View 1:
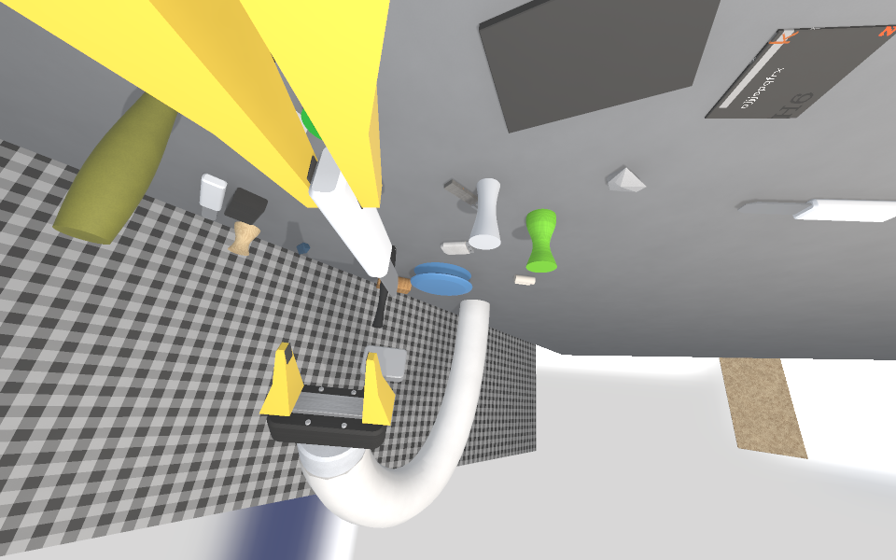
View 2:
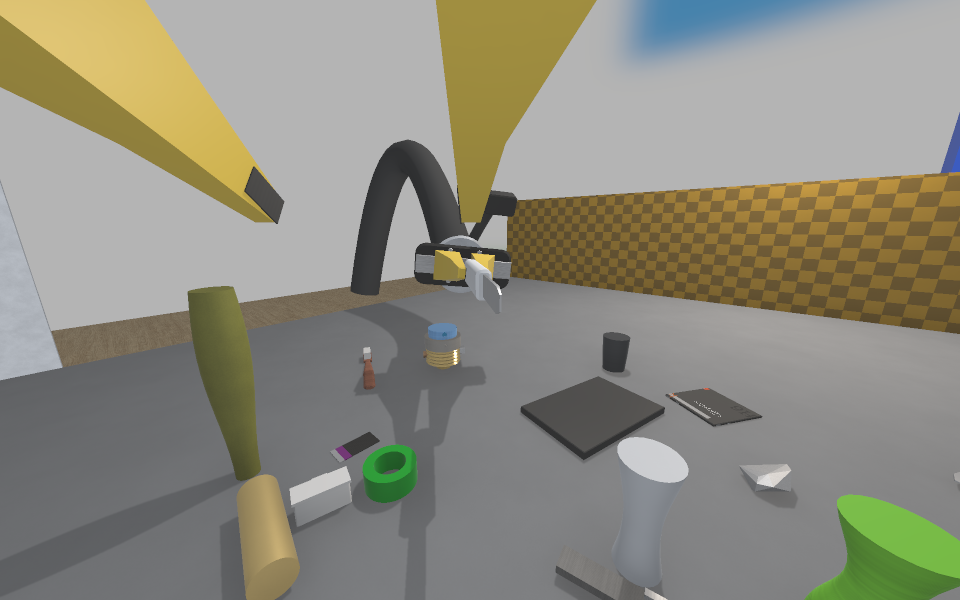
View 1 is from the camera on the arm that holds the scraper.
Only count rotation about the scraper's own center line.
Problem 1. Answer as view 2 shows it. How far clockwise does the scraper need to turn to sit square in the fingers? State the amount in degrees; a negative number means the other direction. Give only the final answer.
+5.8

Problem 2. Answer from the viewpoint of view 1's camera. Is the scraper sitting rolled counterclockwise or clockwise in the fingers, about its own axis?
clockwise
